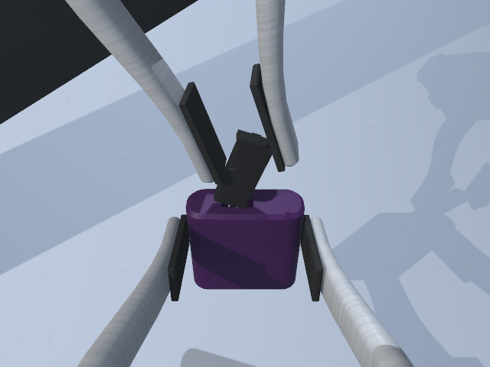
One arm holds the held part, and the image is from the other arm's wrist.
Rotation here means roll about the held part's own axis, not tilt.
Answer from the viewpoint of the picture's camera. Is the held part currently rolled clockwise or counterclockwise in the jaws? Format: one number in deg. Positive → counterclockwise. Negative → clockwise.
+9
